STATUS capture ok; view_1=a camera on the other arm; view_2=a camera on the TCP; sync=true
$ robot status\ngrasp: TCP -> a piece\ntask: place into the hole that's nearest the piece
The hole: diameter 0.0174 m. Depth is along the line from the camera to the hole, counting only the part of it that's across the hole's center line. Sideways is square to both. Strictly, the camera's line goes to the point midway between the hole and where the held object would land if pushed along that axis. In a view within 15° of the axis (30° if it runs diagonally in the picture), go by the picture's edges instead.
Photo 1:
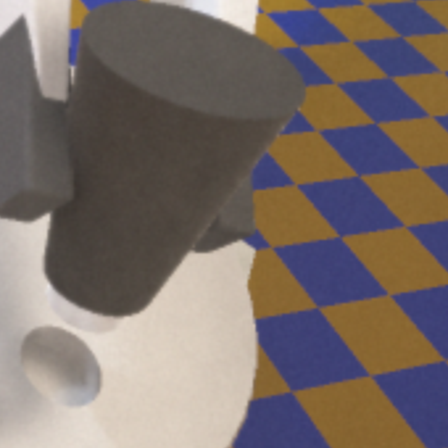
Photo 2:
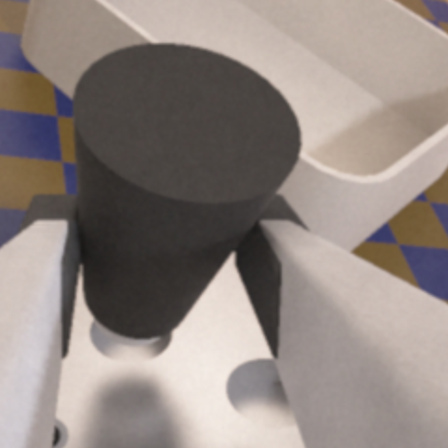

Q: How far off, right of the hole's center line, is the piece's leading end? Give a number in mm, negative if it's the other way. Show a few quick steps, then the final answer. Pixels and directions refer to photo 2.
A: Tip at x=130, y=313, hole at x=131, y=332
Gap along the axis ≈ 11.3 mm
Pushed straight in, it lands at x=130, y=355
Its miss has a component of 0.8 px left
Scale that way ≈ 4.89 px/mm
Offset = 0.8 / 4.89 = 0.2 mm
=> -0.2
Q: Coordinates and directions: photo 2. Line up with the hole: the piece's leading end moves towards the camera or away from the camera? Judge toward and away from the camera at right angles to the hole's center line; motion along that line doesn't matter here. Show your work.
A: Photo 2: tip at x=130, y=313, hole at x=131, y=332
Photo 1: tip at x=86, y=304, hole at x=61, y=365
Let g be the gap along the axis, d the offset away from photo 2's camera, and s the offset to the right in photo 2
s ≈ -0.2 mm
In photo 2 it looks 3.6 mm out along the axis: 0.72 g + 0.69 d = 3.6
In photo 1 it looks 11.1 mm out along the axis: 0.68 g - 0.5 d - 0.53 s = 11.1
Solving: g = 11.3 mm, d = -6.6 mm
=> away
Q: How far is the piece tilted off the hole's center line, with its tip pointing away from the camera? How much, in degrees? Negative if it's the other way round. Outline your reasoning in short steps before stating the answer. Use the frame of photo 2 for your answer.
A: If it were straight, the piece would be seen about 47° from end-on
It's seen about 35° from end-on
Its back end leans 47 - 35 = 12° towards the camera, so its tip points away from the camera
=> 12
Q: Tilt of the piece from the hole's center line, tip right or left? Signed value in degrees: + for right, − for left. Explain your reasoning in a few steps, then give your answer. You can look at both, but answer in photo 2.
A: Tip at x=130, y=313
50 mm back along its center line: x=185, y=126
If it were straight, that would be at x=132, y=80
The difference has a component of 51.0 px right
At about 6.44 px/mm, that's 51.0 / 6.44 = 7.9 mm
Its back end leans asin(7.9 / 50) = 9° that way, so its tip points left
=> -9
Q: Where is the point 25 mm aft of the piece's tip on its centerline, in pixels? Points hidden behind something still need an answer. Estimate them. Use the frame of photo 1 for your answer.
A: x=131, y=197
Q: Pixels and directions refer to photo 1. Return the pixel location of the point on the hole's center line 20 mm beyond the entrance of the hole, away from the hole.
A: x=117, y=310
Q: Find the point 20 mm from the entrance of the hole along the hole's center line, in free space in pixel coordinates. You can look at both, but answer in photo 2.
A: x=131, y=256
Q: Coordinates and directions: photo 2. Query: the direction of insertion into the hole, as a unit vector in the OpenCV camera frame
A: [0.00, 0.84, 0.54]
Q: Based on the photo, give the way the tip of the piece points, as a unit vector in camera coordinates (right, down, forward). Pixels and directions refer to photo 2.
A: [-0.15, 0.69, 0.71]
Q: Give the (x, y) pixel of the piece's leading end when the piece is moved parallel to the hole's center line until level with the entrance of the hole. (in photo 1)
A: x=56, y=335
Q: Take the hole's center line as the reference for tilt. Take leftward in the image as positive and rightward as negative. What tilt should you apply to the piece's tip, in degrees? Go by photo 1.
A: 16°
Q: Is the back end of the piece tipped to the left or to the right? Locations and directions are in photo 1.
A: left
